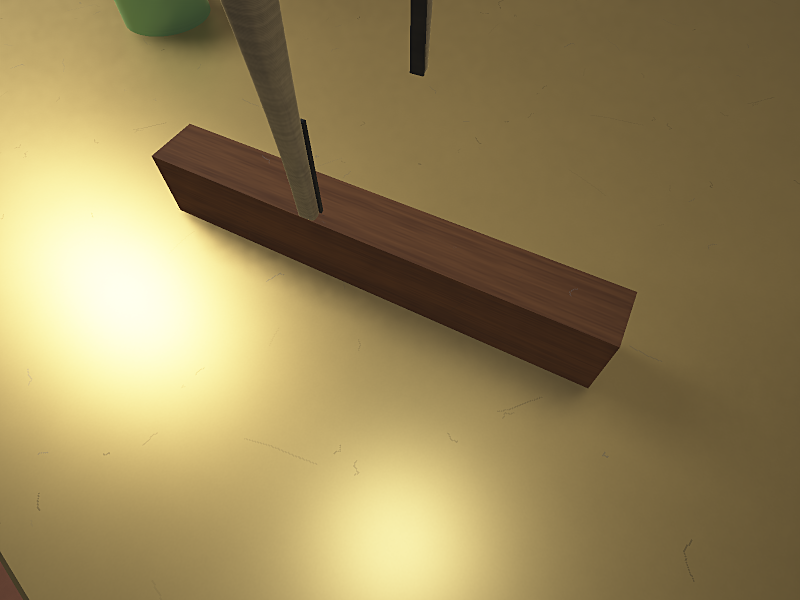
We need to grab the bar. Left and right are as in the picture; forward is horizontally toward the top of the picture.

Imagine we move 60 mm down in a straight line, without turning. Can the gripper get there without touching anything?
Yes
